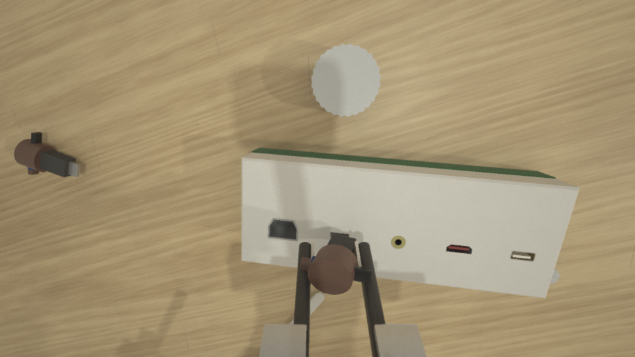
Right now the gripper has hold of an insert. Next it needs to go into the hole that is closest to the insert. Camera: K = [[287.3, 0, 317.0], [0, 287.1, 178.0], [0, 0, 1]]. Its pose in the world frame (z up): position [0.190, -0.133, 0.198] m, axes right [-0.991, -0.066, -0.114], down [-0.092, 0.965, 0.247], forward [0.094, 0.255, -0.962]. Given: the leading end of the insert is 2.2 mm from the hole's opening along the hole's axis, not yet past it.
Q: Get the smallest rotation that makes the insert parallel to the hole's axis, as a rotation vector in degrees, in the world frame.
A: [0, -9, 0]
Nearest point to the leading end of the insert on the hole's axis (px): [339, 237]
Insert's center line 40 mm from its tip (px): [330, 274]
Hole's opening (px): [339, 235]

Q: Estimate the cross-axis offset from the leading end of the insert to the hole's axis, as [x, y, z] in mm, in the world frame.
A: [3.8, 0.0, 0.0]

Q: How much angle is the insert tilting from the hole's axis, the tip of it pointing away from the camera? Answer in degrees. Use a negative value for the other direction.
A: 1
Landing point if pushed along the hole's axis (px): [345, 236]
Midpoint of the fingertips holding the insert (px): [334, 247]
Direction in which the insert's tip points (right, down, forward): [0.27, -0.22, 0.94]
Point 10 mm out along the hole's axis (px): [338, 243]

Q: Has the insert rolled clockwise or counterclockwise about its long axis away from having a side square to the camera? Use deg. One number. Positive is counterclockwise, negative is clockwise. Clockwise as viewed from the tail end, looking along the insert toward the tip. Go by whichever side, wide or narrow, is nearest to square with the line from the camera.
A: 16

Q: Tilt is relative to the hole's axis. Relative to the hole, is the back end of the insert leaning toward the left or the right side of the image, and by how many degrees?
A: Toward the left side, 9 degrees

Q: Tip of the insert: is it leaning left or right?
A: Right.

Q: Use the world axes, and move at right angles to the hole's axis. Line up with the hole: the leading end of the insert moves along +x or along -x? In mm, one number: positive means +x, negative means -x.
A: 3.8

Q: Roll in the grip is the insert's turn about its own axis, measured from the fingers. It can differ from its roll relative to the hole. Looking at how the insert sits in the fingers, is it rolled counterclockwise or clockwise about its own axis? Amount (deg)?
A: Clockwise, 3°
